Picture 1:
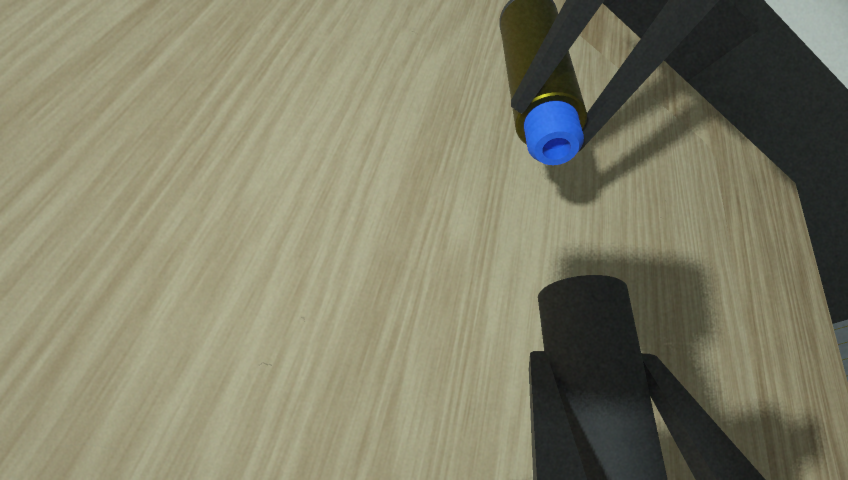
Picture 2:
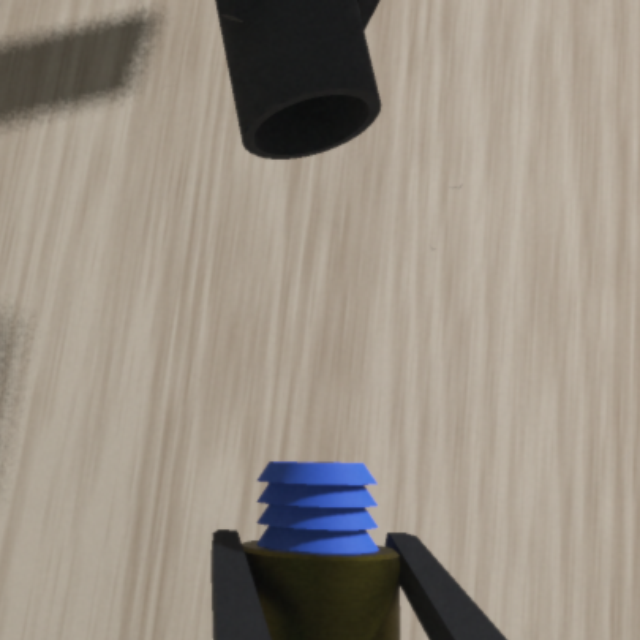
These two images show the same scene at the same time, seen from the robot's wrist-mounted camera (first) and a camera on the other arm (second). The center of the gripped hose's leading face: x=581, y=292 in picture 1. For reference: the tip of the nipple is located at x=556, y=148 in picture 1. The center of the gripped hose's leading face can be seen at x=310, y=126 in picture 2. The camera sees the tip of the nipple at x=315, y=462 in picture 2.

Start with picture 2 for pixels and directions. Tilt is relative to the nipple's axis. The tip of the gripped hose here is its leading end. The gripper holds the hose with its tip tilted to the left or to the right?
The tip is tilted to the right.
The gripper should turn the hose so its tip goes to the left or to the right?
So the tip goes to the left.
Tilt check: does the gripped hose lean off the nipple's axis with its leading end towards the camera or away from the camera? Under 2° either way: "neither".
Towards
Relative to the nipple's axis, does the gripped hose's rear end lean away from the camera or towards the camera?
Away
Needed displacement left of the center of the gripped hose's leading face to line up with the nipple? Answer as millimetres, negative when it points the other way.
-0.3
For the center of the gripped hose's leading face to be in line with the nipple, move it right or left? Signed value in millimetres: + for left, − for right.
-0.3
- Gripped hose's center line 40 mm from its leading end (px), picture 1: x=609, y=464
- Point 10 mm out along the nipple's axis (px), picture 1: x=561, y=170
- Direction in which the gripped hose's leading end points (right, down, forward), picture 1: [-0.01, -0.88, 0.47]
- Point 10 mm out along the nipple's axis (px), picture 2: x=315, y=396
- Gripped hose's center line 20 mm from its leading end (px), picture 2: x=287, y=17
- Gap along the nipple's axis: 53.1 mm
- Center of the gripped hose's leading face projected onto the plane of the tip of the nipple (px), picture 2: x=313, y=462
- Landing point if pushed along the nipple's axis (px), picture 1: x=552, y=151
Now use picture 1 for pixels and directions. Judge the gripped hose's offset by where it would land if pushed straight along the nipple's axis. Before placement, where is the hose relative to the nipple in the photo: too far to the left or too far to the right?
It's too far to the left.
